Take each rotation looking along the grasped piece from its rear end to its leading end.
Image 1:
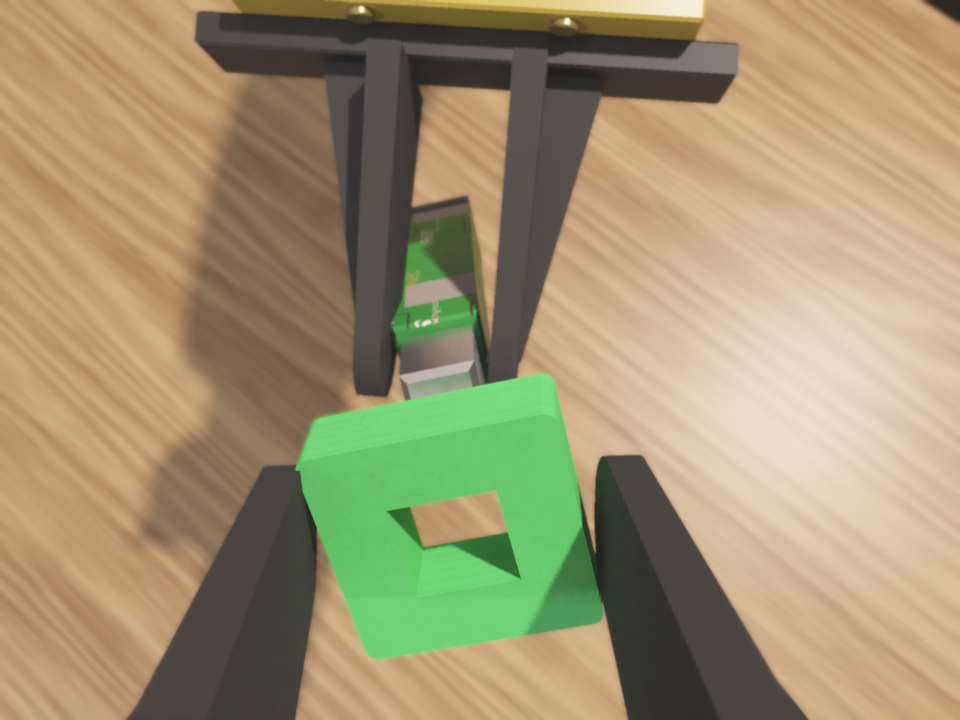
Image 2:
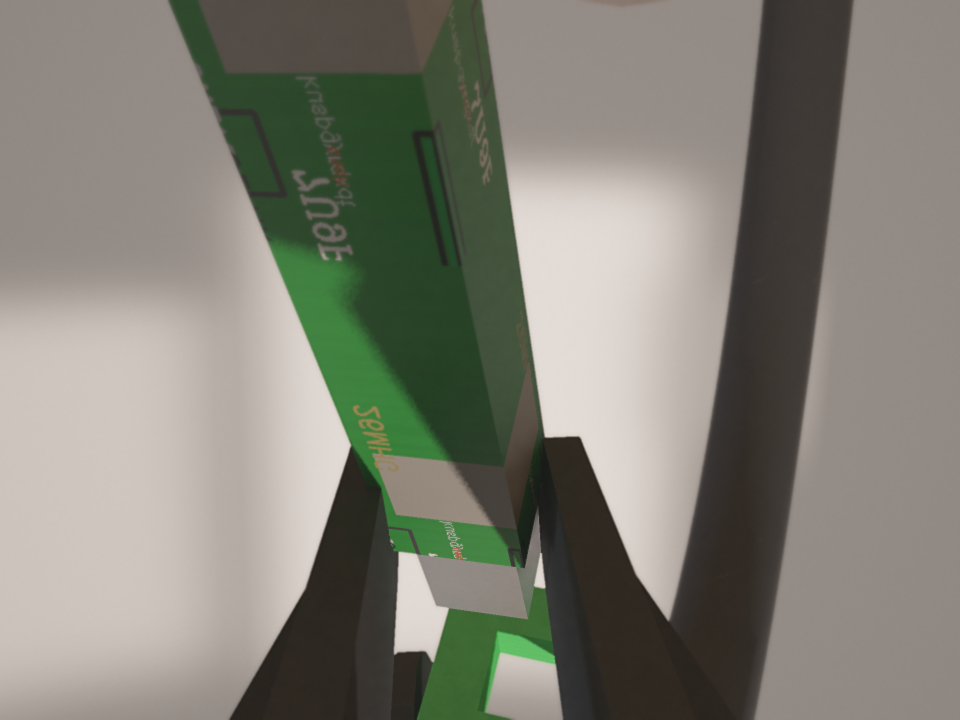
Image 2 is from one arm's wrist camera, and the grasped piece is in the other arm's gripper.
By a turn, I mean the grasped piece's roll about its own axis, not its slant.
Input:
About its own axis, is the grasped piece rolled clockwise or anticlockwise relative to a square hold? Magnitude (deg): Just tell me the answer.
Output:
13 degrees anticlockwise
